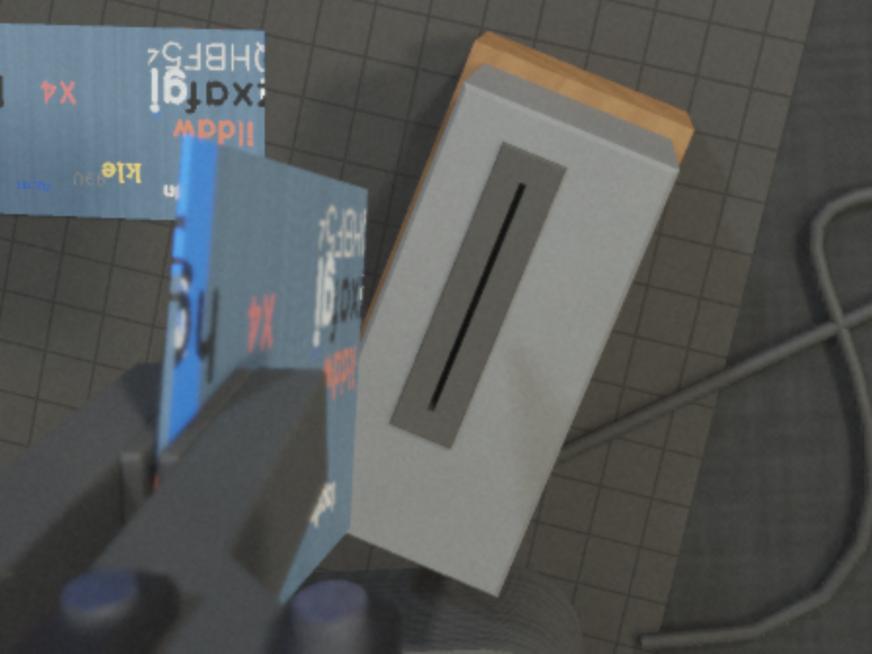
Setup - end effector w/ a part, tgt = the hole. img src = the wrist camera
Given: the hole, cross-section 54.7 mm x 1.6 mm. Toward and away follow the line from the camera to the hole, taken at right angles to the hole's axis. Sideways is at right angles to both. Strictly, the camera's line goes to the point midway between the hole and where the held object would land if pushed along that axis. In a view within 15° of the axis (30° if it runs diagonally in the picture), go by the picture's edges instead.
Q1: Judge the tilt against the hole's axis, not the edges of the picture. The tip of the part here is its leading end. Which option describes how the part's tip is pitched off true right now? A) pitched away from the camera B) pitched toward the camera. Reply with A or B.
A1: A
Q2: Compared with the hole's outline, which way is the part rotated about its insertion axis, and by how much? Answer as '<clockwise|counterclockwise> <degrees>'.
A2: counterclockwise 21
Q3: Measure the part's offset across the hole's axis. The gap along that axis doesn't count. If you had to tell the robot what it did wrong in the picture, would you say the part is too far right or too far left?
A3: I'd say it's too far left.
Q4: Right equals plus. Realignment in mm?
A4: 15.2 mm
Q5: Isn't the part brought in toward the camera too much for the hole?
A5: Yes
